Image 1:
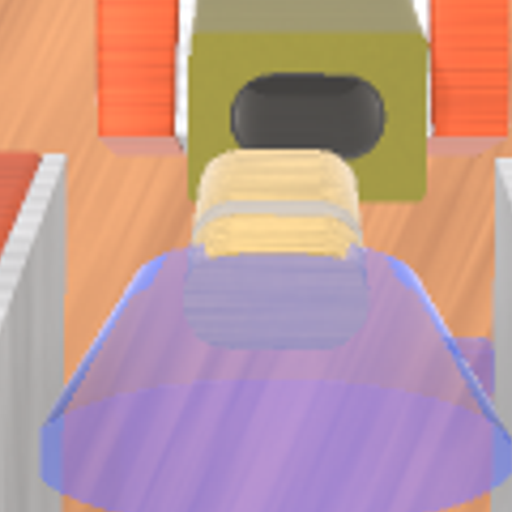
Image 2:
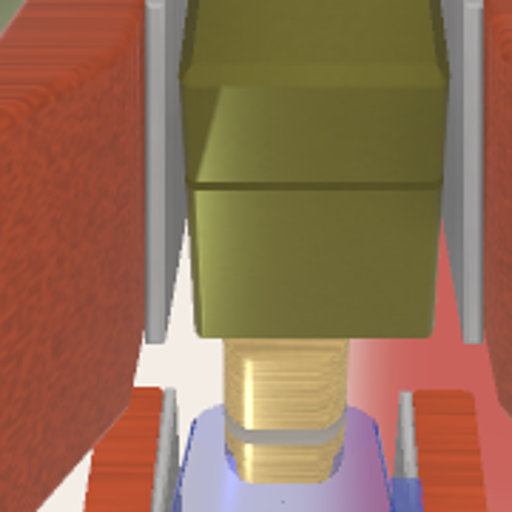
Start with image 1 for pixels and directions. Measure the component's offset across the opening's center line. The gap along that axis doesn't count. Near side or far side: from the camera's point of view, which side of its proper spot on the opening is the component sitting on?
Far side
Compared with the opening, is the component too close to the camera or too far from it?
Too far
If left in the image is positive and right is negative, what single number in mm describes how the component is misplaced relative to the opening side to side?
+2.7 mm
